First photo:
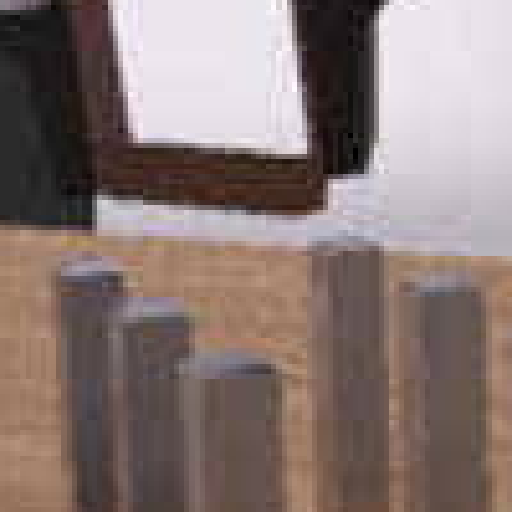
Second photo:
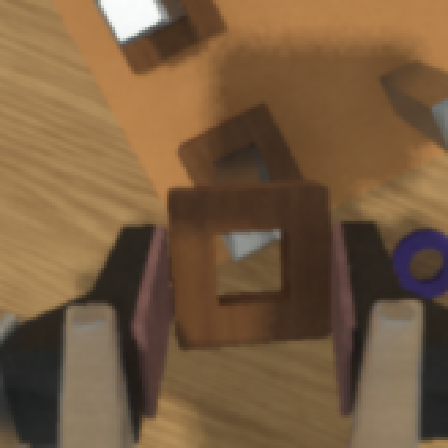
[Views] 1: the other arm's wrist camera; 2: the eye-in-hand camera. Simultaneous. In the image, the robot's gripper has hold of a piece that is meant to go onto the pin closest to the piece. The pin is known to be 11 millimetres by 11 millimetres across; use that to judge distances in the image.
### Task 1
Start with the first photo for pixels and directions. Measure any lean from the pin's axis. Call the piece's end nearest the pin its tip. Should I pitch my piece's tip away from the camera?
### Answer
Yes.
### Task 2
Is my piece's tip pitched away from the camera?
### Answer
No.
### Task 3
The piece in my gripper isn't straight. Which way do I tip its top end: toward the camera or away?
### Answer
Toward the camera.
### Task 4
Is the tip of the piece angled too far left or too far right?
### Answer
Too far left
